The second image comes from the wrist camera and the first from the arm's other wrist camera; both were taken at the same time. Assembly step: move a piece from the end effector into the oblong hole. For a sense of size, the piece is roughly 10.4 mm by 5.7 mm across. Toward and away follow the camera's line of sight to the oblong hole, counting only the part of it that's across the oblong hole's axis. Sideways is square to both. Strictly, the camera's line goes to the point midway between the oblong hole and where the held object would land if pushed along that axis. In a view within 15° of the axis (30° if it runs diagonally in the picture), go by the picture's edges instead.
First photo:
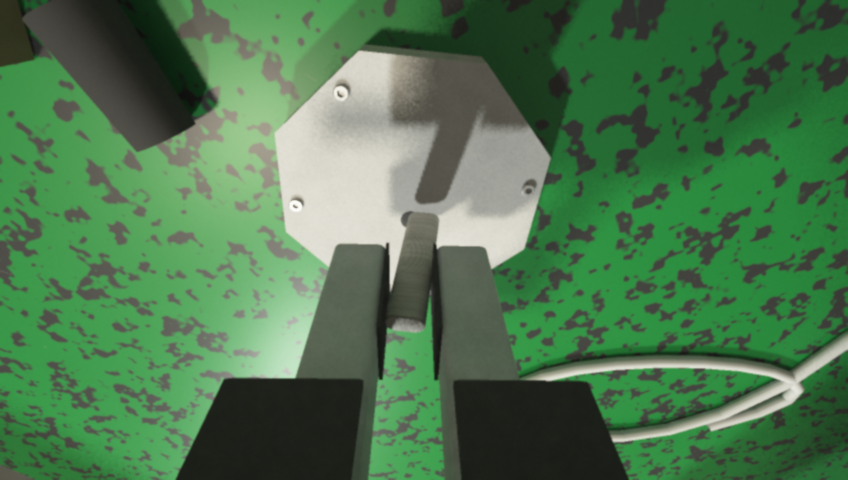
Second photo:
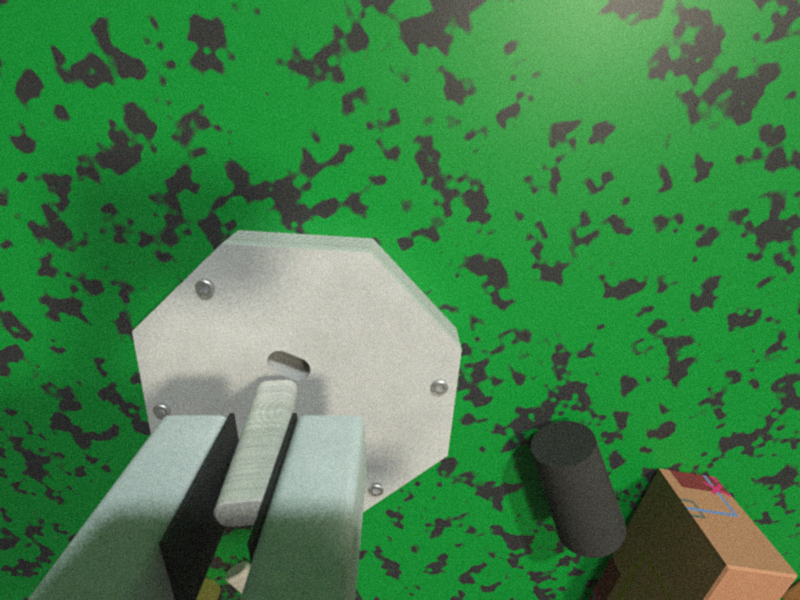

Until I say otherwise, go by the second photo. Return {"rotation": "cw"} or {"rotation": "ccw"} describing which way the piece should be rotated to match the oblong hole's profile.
{"rotation": "cw"}

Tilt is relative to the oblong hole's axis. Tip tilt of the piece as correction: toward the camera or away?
As correction, the tip should be tilted 8° toward the camera.

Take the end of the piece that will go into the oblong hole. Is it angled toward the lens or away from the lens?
Away from the lens

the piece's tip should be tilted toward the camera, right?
yes

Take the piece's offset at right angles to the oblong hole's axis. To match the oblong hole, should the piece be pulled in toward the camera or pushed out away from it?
Pulled in

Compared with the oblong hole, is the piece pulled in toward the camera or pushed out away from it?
Pushed out

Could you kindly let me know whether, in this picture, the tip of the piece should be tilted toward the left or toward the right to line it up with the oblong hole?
The tip should be tilted toward the right.
